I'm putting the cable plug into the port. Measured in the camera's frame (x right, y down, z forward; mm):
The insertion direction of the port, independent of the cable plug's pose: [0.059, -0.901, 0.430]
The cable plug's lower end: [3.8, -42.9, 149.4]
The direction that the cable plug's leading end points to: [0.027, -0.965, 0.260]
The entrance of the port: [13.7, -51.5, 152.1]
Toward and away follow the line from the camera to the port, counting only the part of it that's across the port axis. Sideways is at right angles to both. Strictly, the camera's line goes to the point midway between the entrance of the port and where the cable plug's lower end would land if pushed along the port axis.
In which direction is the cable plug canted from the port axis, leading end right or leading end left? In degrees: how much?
2° left

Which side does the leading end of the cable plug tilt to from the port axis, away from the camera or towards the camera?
Towards

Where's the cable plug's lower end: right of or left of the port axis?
Left

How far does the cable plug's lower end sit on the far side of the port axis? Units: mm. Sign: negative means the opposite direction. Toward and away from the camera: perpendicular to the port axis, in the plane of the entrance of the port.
1.1
